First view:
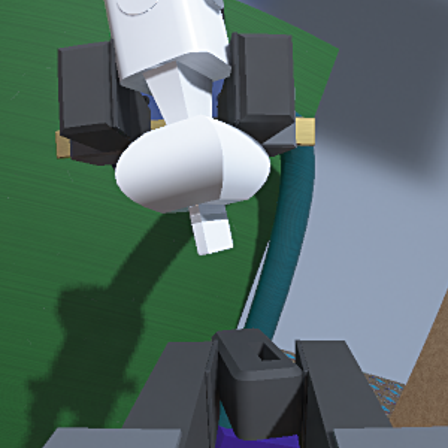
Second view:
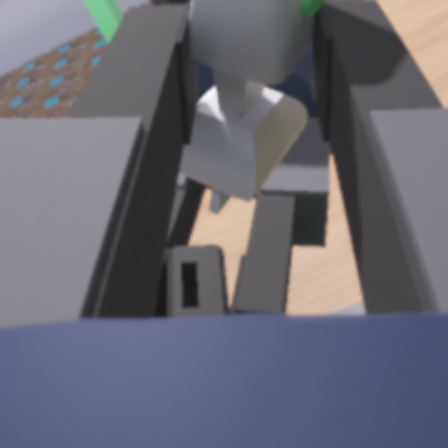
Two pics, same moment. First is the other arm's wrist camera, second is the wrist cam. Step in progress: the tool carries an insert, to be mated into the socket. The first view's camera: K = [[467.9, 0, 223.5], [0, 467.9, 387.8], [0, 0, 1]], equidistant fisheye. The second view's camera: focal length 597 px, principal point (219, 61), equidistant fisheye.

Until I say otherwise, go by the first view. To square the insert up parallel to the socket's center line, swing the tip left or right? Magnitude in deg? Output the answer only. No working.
9° left

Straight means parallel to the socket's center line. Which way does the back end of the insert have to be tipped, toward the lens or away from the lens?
Toward the lens

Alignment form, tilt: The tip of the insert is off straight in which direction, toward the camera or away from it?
The tip is off straight by 2° toward the camera.

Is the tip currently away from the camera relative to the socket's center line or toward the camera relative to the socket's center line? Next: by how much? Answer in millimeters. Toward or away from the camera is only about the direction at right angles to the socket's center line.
7.5 mm toward

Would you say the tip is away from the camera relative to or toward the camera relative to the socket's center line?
toward

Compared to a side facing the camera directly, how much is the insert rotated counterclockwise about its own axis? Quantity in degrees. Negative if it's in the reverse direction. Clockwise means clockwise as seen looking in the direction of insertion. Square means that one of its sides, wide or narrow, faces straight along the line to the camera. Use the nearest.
-23

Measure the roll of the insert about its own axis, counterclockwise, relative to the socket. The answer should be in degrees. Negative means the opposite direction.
-31

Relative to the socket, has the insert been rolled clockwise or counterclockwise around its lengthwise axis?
clockwise

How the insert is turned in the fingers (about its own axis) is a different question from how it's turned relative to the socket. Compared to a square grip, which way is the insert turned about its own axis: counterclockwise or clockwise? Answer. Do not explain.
clockwise

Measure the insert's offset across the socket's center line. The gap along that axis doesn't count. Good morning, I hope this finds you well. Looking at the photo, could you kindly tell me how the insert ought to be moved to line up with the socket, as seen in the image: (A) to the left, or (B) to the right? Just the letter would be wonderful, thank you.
B
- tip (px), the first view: (217, 251)
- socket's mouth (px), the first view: (262, 350)
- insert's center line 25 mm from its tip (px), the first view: (194, 143)
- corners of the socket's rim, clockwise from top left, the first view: (247, 343), (263, 341), (280, 359), (262, 361)
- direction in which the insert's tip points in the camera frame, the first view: [0.20, 0.93, 0.31]
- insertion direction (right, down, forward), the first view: [0.04, 0.94, 0.35]
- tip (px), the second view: (226, 196)
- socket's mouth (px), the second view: (189, 284)
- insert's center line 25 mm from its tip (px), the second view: (239, 115)
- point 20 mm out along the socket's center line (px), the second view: (183, 231)
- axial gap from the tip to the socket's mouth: 25.6 mm
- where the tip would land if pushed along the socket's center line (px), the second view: (229, 266)
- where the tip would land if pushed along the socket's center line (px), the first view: (222, 360)

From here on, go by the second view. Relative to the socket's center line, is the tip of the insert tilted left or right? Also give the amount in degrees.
9° left

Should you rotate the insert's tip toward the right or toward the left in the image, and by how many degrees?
Toward the right, 9°
